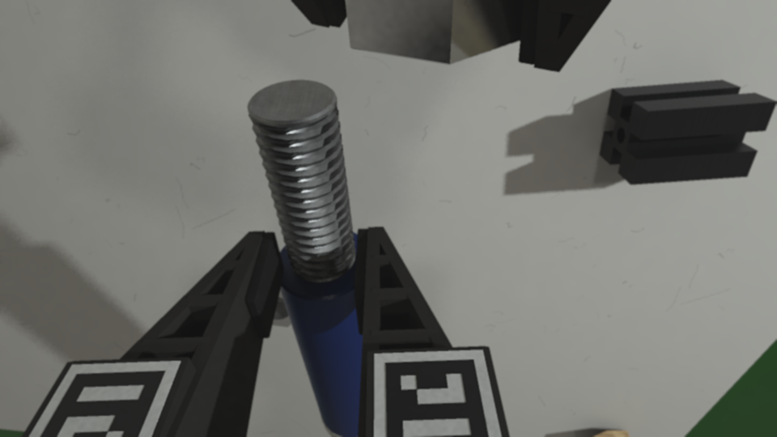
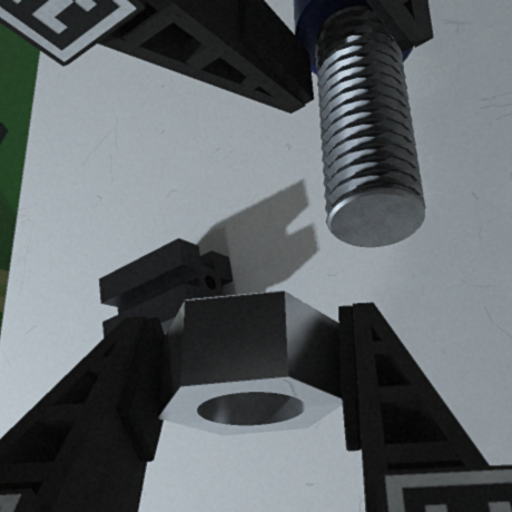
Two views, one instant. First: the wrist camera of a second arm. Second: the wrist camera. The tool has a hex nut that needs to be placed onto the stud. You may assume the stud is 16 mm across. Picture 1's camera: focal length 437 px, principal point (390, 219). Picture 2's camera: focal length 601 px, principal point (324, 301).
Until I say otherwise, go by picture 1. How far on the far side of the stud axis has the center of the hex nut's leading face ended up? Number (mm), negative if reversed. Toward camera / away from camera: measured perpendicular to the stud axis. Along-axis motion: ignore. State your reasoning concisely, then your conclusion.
Picture 1: leading end at (435, 24), stud at (291, 98)
Picture 2: leading end at (250, 330), stud at (376, 222)
Let g be the gap along the axis, d the offset away from picture 1's camera, and s the offset to the right in picture 1
s ≈ 24.1 mm
In picture 1 it looks 7.7 mm out along the axis: 0.89 g + 0.45 d - 0.08 s = 7.7
In picture 2 it looks -22.5 mm across the axis (right is positive): 0.48 d - 0.88 s = -22.5
Solving: g = 12.2 mm, d = -2.7 mm
So: -2.7
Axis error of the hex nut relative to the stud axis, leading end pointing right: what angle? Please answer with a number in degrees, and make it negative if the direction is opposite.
1
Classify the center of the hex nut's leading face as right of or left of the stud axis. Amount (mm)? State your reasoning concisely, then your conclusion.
Leading end at (435, 24), stud at (291, 98)
Gap along the axis ≈ 12.0 mm
Pushed straight on, it lands at (431, 97)
Its miss has a component of 139.8 px right
Scale that way ≈ 5.8 px/mm
Offset = 139.8 / 5.8 = 24.1 mm
So: Right, 24.1 mm
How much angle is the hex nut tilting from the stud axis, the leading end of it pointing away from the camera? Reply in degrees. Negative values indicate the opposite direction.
0
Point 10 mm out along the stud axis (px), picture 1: (280, 40)
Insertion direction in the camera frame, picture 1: [0.03, 0.73, 0.69]
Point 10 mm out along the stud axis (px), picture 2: (382, 277)
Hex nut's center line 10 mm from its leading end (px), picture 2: (251, 387)
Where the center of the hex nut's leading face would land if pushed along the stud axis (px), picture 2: (251, 267)
